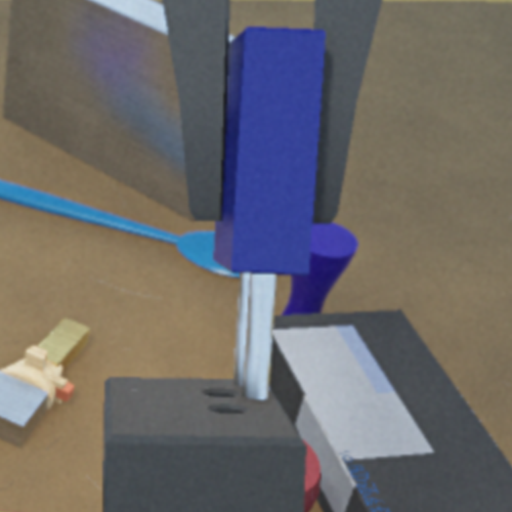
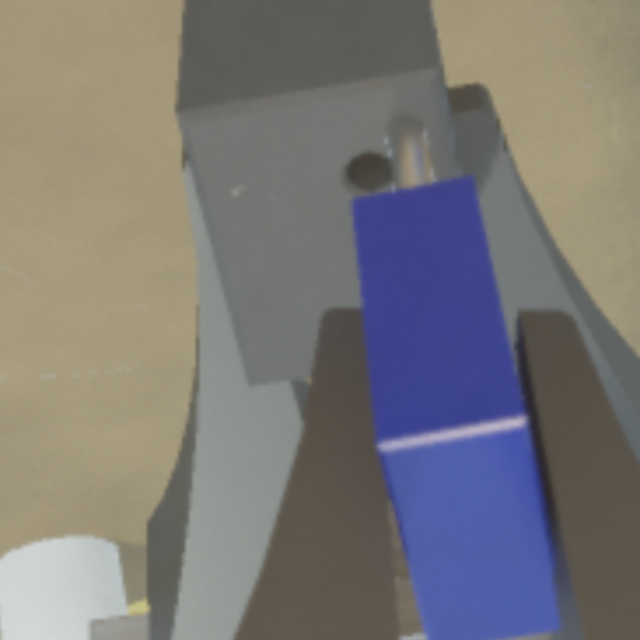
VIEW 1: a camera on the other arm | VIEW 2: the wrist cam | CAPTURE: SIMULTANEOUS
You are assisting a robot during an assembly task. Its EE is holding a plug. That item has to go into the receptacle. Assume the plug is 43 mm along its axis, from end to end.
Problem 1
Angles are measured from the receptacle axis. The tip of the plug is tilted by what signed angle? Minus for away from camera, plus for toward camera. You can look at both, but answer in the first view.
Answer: +3°
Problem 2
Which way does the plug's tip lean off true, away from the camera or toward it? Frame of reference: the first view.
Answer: Toward
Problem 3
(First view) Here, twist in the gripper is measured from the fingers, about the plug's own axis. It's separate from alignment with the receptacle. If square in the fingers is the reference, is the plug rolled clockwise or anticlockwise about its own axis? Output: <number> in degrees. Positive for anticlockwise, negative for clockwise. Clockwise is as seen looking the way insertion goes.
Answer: 13
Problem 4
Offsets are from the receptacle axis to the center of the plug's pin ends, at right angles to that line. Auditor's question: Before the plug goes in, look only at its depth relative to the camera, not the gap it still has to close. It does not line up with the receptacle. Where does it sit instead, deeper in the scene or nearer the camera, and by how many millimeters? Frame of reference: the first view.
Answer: Deeper in the scene, 4.4 mm
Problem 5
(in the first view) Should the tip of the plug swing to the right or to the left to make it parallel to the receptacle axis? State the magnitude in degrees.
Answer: 1 deg right
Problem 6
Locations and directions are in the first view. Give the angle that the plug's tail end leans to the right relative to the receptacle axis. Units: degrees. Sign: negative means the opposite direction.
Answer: 1
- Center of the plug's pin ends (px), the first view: [250, 390]
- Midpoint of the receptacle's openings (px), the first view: [224, 400]
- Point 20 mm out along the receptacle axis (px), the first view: [230, 236]
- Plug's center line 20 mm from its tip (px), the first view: [260, 229]
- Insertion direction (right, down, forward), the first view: [-0.02, 0.98, 0.18]
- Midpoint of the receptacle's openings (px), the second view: [378, 214]
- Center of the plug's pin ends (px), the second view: [414, 172]
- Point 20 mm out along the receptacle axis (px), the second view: [392, 374]
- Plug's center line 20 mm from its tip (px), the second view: [439, 318]
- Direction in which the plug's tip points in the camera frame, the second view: [0.01, -0.43, 0.90]
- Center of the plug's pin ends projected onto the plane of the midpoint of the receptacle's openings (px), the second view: [414, 169]
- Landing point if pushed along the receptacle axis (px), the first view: [249, 393]
